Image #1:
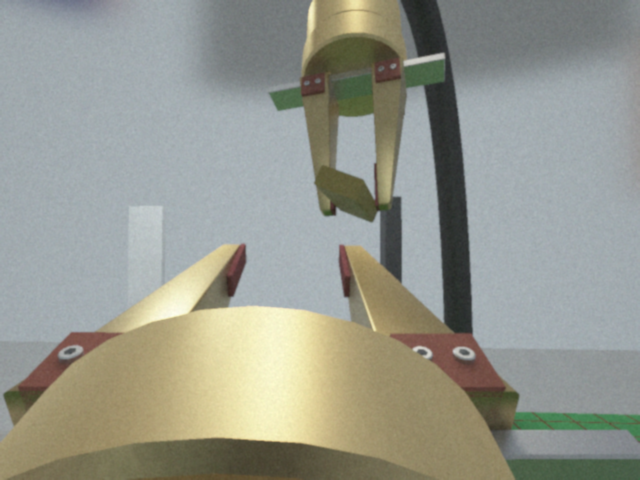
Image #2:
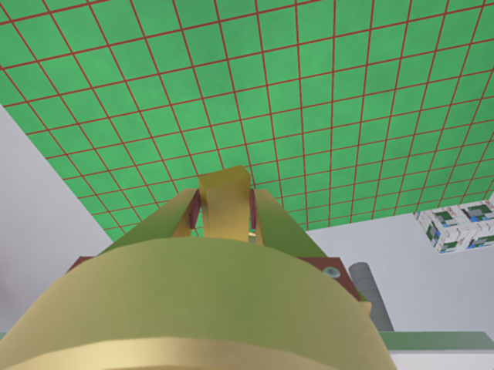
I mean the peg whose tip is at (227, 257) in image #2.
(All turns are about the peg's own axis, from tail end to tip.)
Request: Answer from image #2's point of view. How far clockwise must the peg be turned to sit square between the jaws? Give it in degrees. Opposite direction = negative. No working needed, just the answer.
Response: 27.0
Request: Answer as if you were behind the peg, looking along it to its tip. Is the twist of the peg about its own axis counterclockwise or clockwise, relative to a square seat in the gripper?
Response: Counterclockwise
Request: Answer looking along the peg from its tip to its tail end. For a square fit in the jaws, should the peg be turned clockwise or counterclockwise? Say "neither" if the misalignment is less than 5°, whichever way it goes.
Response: Counterclockwise
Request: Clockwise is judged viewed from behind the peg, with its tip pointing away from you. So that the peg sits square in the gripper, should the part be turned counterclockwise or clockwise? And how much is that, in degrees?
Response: Clockwise, 27.0°
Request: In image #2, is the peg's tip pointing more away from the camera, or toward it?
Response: Away
